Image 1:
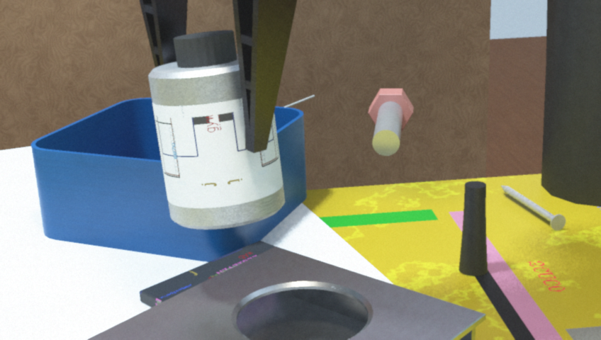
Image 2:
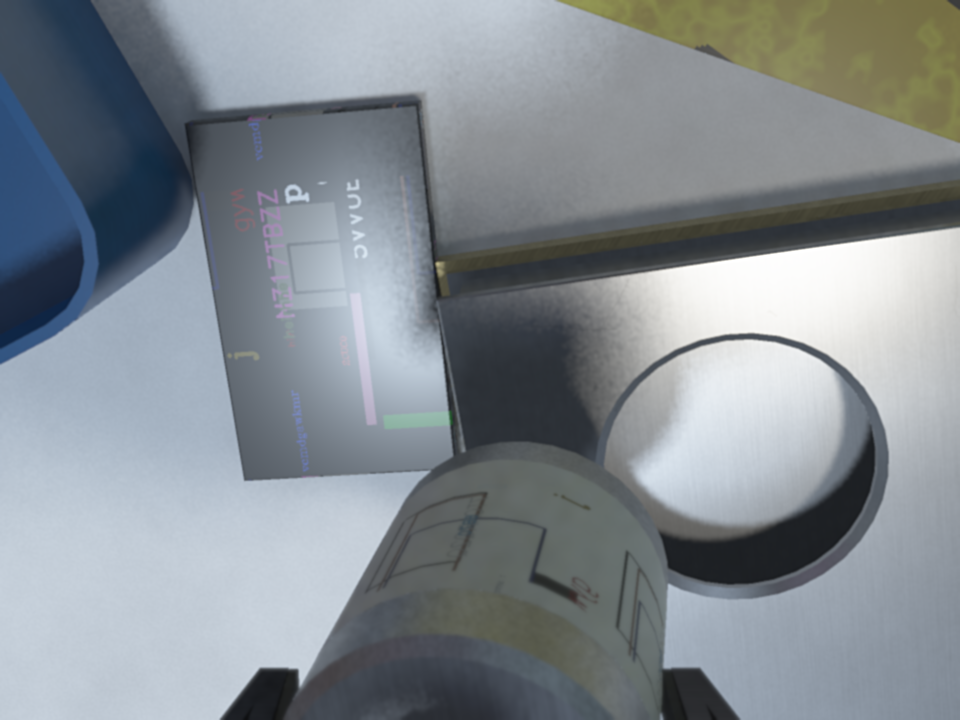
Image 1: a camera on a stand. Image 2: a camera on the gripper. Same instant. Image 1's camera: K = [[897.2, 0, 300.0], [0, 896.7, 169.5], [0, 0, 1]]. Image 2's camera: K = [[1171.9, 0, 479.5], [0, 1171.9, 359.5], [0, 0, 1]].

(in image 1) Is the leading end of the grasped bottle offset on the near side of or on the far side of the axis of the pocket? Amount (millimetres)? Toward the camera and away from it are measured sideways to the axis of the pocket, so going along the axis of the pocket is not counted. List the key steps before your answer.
Image 1: leading end at (228, 211), pocket at (302, 312)
Image 2: leading end at (527, 566), pocket at (740, 471)
Let g be the gap along the axis, d the offset away from image 1's camera, and s the offset to the right in image 1
s ≈ -29.2 mm
In image 1 it looks 45.5 mm out along the axis: 0.88 g + 0.47 d + 0.02 s = 45.5
In image 2 it looks 4.7 mm out along the axis: 0.42 g - 0.77 d - 0.49 s = 4.7
Solving: g = 35.4 mm, d = 31.8 mm
So: 31.8 mm to the far side
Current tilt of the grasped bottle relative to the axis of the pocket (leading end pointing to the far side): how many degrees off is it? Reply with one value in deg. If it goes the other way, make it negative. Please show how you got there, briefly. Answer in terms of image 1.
Leading end at (228, 211)
50 mm back along its center line: (212, 101)
If it were straight, that would be at (220, 102)
The difference has a component of 2.6 px to the far side
At about 0.59 px/mm, that's 2.6 / 0.59 = 4.4 mm
Its tail end leans asin(4.4 / 50) = 5° that way, so its leading end points to the near side
So: -5
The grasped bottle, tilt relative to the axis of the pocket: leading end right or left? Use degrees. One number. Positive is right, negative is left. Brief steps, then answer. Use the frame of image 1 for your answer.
Leading end at (228, 211)
50 mm back along its center line: (212, 101)
If it were straight, that would be at (220, 102)
The difference has a component of 8.3 px left
At about 2.35 px/mm, that's 8.3 / 2.35 = 3.5 mm
Its tail end leans asin(3.5 / 50) = 4° that way, so its leading end points right
So: +4
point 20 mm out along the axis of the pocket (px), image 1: (300, 269)
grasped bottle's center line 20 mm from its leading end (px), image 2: (510, 624)
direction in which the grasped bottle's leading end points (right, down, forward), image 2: [0.18, -0.32, 0.93]
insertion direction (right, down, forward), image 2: [0.07, -0.31, 0.95]
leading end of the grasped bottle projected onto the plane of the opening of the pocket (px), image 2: (532, 486)
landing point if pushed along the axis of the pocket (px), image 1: (233, 283)
